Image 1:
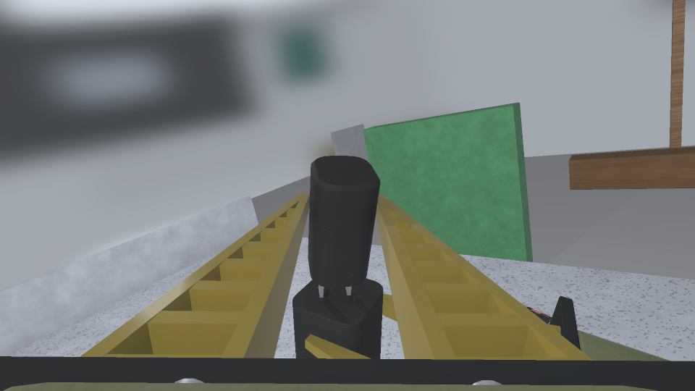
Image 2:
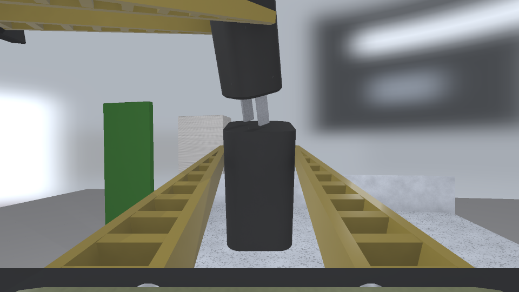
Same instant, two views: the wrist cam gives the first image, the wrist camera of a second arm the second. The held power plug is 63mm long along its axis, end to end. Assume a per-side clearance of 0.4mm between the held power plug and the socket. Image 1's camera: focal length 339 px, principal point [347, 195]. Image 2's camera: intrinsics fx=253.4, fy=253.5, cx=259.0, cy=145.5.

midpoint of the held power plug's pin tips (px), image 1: [334, 292]
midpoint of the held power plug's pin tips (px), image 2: [256, 122]

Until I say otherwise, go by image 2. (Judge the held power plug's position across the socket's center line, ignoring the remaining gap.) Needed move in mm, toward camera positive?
3.0 mm

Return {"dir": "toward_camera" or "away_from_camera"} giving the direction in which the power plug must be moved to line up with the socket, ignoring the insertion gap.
{"dir": "toward_camera"}

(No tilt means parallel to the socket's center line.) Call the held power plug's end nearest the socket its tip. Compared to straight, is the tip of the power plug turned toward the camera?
No

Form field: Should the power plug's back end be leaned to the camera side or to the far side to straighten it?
The back end should be leaned 9° to the far side.
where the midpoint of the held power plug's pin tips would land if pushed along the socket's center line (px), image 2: [256, 125]
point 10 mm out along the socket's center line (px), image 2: [255, 106]
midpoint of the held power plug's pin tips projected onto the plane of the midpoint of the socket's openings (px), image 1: [334, 294]
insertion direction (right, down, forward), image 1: [0.00, 0.94, 0.34]
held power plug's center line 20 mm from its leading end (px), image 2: [251, 84]
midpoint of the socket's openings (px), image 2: [255, 126]

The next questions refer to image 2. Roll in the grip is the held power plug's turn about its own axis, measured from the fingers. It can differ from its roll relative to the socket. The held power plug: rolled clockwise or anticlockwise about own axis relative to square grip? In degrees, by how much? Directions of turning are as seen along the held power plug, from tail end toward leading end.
11° anticlockwise
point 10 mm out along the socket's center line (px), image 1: [339, 277]
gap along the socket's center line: 1.3 mm

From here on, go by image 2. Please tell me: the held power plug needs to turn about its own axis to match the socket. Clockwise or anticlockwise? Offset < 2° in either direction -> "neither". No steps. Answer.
clockwise

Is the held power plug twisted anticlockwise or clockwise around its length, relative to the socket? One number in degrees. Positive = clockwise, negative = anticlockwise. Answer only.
-39
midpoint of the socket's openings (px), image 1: [339, 296]

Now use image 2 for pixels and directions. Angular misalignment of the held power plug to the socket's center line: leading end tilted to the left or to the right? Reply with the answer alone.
right

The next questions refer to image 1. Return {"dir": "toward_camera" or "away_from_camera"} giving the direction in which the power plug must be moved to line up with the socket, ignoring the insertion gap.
{"dir": "toward_camera"}

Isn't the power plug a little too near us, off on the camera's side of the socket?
No

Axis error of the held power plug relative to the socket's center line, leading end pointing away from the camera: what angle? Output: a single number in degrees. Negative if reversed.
10
